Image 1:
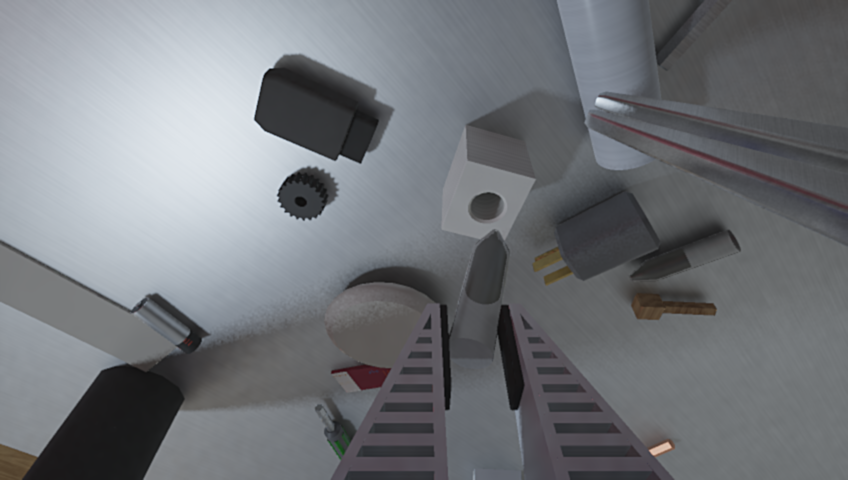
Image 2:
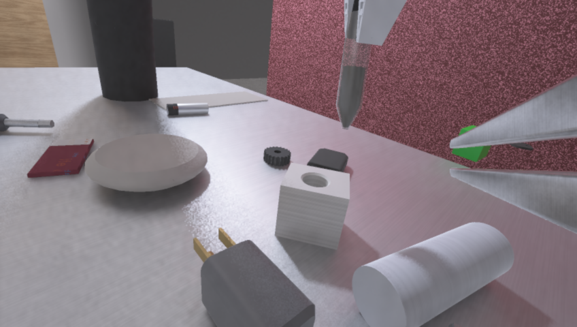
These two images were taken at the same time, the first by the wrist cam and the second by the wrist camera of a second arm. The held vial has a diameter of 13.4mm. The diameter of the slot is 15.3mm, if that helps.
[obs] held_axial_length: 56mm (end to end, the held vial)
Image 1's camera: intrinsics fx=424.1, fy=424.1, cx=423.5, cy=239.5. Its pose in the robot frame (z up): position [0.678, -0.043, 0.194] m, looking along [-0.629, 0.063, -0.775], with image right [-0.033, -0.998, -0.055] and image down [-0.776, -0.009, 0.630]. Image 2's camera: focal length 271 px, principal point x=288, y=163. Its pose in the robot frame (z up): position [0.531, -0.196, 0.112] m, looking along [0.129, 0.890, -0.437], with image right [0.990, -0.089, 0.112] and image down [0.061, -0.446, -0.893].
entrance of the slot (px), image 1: x=487, y=207
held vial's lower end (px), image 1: x=495, y=232
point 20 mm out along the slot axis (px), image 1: x=490, y=235
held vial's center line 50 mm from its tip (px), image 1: x=472, y=337
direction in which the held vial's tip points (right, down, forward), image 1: [0.26, -0.61, 0.75]
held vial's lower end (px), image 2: x=345, y=128
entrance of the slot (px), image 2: x=315, y=179
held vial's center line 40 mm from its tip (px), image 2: x=356, y=49
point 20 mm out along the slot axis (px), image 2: x=321, y=148
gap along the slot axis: 32 mm
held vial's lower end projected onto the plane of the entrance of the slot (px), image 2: x=334, y=180
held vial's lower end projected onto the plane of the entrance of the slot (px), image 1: x=489, y=186

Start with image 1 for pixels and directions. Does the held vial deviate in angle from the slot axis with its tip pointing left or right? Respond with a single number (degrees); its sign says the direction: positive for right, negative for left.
11.5

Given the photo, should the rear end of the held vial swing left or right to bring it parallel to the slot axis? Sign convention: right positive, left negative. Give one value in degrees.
11.5

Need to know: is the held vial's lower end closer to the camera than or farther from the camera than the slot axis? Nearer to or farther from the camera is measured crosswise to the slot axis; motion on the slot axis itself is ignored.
closer

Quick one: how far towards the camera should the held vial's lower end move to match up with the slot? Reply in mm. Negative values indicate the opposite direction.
-11
